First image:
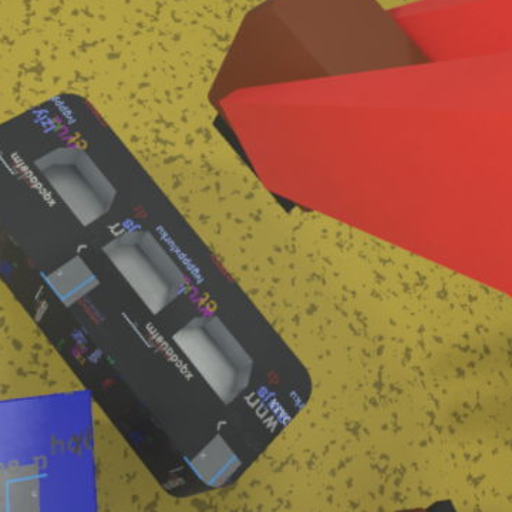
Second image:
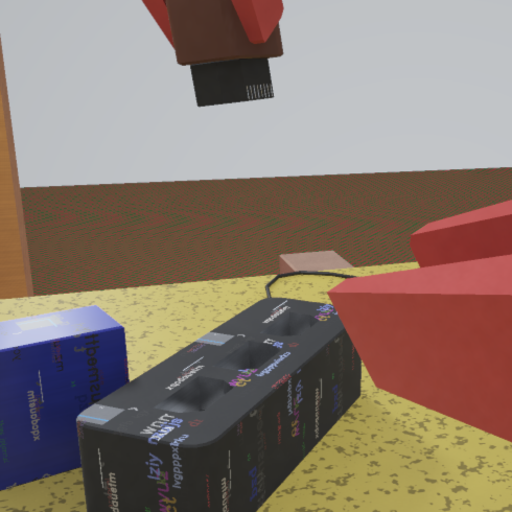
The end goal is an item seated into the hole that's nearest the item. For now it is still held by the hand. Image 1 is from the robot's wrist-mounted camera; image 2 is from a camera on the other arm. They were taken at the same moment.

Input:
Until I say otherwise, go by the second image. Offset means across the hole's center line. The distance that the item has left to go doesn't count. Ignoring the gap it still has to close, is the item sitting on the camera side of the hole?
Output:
Yes
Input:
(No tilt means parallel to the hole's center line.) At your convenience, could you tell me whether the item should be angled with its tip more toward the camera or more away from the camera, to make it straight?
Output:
Away
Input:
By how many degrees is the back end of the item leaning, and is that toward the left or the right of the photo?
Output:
8°, toward the left.
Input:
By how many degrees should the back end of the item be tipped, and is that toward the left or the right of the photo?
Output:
8°, toward the right.
